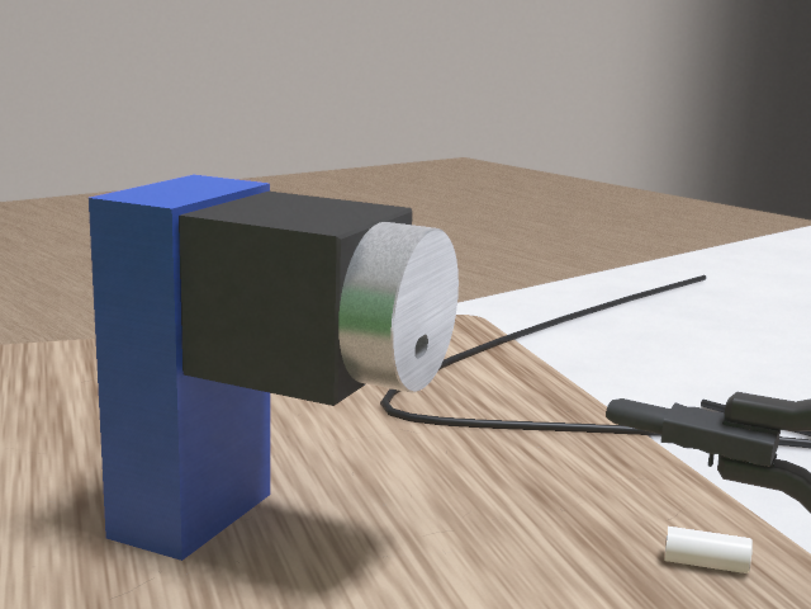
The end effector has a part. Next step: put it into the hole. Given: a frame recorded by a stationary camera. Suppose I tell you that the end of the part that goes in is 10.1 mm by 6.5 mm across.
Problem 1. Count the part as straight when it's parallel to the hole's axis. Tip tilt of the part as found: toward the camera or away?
As found, the tip is tilted 2° away from the camera.
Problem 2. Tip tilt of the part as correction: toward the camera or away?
As correction, the tip should be tilted 2° toward the camera.
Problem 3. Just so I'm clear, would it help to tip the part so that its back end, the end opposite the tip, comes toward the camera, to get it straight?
No
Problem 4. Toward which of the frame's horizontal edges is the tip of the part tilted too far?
Toward the top edge
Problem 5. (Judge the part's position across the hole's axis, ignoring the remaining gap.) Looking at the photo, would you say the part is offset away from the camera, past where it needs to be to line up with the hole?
No
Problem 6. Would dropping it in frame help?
No
